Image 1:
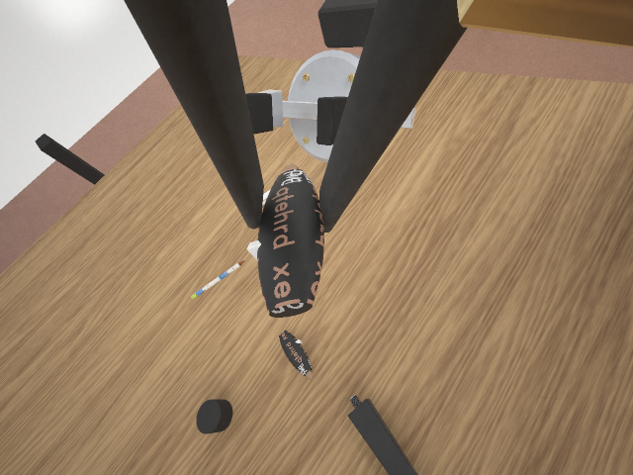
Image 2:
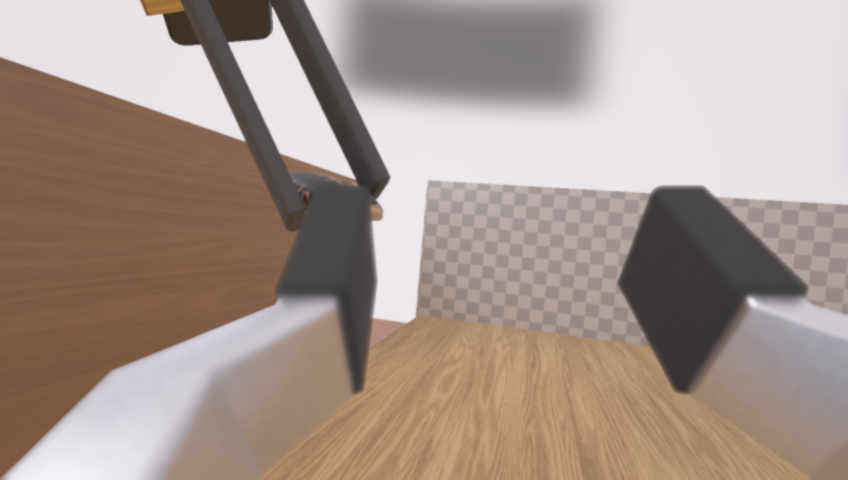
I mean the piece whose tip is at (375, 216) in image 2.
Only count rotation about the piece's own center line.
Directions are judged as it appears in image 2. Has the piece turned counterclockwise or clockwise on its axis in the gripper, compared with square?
clockwise
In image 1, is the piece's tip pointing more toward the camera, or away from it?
away
